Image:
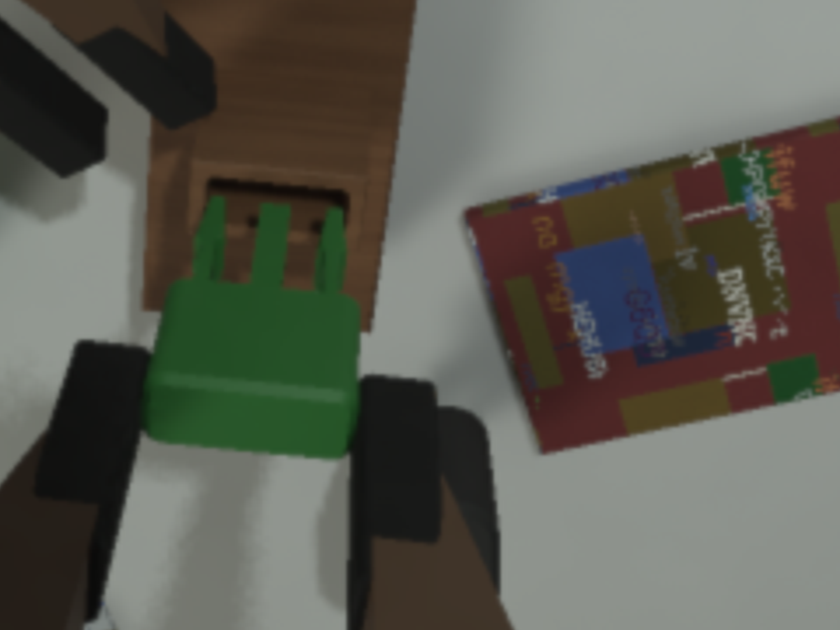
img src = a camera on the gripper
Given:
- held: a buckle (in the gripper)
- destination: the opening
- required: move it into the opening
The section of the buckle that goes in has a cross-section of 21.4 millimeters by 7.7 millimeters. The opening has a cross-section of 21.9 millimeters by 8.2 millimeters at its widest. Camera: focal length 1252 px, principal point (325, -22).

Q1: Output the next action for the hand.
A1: It's lined up and straight, so guide it straight in.
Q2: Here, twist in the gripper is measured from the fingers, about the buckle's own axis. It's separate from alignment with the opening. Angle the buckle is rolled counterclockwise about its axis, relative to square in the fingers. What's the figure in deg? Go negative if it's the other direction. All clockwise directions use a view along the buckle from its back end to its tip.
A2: 1
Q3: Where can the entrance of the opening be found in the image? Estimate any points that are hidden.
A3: (276, 206)
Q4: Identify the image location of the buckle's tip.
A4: (274, 224)
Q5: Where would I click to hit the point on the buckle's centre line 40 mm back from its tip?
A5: (248, 419)
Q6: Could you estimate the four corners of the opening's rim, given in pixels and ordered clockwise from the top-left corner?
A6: (205, 176), (351, 190), (346, 236), (202, 222)
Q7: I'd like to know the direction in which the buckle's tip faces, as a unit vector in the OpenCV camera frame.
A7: [0.04, -0.39, 0.92]
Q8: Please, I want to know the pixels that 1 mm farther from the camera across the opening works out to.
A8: 5.6
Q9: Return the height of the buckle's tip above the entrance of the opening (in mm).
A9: 4.9 mm
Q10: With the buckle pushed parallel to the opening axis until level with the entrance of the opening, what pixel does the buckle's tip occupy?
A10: (276, 205)
